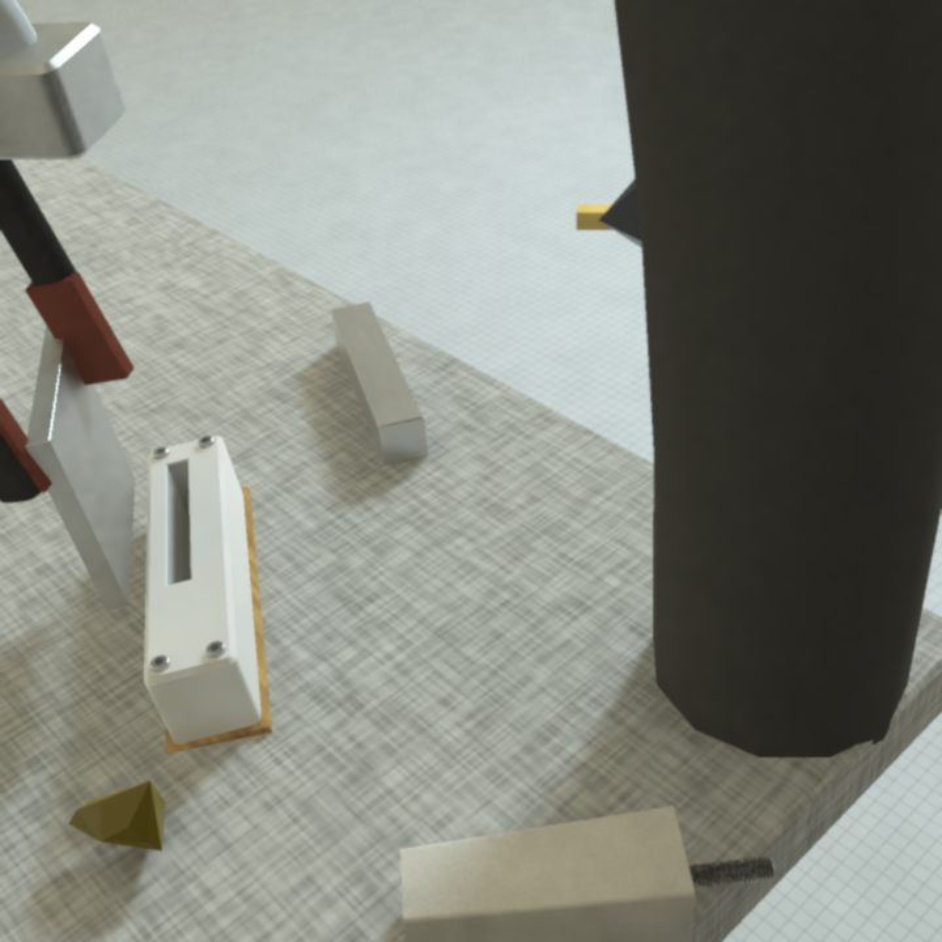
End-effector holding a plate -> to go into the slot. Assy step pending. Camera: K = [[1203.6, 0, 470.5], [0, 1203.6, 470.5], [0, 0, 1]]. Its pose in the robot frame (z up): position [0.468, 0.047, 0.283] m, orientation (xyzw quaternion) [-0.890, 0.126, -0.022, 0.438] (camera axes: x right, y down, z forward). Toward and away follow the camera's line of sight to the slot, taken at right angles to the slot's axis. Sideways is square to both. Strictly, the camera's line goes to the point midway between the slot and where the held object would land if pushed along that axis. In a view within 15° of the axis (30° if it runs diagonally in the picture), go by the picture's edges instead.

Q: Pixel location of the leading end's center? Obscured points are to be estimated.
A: (122, 541)
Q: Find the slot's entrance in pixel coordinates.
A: (177, 518)
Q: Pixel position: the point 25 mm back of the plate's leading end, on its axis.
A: (95, 484)
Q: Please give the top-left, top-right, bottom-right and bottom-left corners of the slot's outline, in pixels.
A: (166, 464), (187, 459), (190, 578), (167, 584)
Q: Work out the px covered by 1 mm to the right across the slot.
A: 3.1
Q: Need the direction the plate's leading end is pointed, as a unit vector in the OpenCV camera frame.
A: [0.15, 0.76, 0.64]
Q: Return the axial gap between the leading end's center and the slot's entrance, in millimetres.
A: 0.7
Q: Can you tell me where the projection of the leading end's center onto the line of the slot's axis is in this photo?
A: (177, 516)
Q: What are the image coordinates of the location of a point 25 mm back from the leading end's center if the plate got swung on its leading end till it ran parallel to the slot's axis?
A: (95, 483)
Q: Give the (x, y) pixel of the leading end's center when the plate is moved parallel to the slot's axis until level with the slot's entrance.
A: (123, 542)
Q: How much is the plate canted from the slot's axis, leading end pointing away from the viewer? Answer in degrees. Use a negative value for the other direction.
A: 1
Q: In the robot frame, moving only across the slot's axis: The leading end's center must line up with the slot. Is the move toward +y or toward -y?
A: +y
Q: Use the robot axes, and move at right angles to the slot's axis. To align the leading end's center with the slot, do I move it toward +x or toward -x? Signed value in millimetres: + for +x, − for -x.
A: 18.6
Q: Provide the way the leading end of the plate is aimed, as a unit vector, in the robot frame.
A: [0.09, 0.01, -1.00]
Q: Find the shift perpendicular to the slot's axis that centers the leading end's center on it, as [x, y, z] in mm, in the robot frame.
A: [18.6, 5.0, 1.6]
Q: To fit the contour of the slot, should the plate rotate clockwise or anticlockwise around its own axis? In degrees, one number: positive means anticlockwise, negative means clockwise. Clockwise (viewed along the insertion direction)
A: 1
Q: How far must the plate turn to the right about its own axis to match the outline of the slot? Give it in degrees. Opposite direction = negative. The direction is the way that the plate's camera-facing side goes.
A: 1
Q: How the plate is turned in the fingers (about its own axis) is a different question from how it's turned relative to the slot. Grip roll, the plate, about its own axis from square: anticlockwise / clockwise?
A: Anticlockwise
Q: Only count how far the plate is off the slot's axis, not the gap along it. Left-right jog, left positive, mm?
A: -19.3 mm
